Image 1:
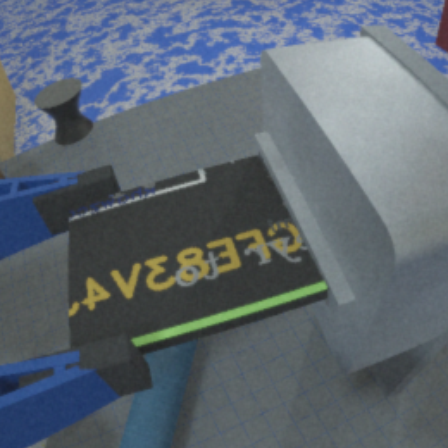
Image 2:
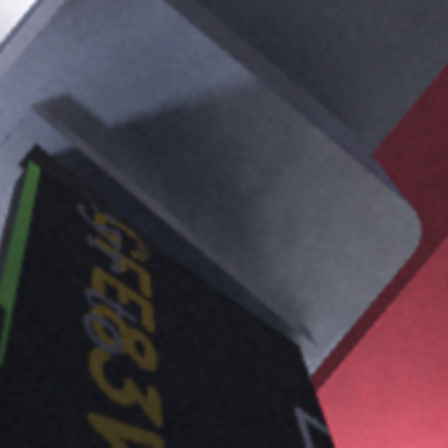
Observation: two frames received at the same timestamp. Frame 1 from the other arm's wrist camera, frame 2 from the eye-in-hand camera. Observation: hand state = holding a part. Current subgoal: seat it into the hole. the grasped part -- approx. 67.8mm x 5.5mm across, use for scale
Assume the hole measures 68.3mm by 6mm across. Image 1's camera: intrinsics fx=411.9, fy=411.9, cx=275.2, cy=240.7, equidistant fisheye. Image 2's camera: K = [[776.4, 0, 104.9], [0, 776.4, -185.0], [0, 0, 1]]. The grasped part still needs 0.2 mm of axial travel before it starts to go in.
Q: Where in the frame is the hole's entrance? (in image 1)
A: [289, 219]
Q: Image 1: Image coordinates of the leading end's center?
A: [287, 216]
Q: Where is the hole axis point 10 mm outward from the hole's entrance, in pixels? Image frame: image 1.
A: [261, 227]
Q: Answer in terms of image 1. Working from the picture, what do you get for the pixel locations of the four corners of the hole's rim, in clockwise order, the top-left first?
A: [258, 149], [330, 298], [328, 308], [258, 161]
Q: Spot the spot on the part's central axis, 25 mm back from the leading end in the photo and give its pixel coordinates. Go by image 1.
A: [216, 236]
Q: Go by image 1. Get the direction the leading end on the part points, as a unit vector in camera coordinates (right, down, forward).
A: [0.94, -0.27, 0.19]
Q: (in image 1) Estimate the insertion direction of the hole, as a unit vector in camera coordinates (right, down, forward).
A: [0.94, -0.27, 0.19]
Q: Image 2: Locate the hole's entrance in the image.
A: [152, 258]
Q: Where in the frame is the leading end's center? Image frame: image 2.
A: [157, 263]
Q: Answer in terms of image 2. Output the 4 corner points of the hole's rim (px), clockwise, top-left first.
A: [35, 142], [287, 353], [269, 375], [17, 164]
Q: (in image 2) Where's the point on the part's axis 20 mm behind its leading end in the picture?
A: [163, 326]
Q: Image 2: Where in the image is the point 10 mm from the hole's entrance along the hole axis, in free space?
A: [155, 288]
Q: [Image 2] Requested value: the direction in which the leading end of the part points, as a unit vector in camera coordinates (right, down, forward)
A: [0.01, 0.00, 1.00]
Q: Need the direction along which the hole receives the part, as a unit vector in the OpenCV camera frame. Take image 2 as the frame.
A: [0.01, 0.00, 1.00]
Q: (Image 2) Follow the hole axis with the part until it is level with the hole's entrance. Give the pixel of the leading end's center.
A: [156, 263]
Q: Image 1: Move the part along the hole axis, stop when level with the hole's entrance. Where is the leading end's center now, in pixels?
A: [288, 216]
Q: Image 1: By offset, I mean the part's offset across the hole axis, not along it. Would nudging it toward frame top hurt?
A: Yes
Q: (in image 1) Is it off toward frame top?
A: Yes
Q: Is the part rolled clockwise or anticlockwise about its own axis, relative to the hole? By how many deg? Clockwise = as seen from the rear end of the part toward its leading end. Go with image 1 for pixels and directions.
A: Anticlockwise, 6°
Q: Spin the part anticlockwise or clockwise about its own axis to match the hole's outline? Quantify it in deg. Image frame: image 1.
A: Clockwise, 6°
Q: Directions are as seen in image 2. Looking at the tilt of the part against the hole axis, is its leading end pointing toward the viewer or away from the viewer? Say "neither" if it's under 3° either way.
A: neither
